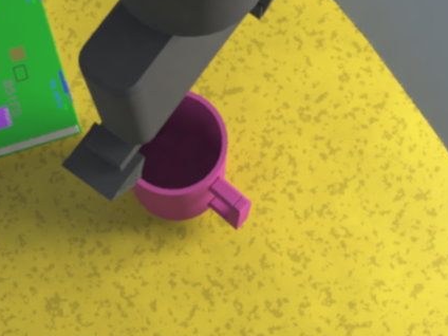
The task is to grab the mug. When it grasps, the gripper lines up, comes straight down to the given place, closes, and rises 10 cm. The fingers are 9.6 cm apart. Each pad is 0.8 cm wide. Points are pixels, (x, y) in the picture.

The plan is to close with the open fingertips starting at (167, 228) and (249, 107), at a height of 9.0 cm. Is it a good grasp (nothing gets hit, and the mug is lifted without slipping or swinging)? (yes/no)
no
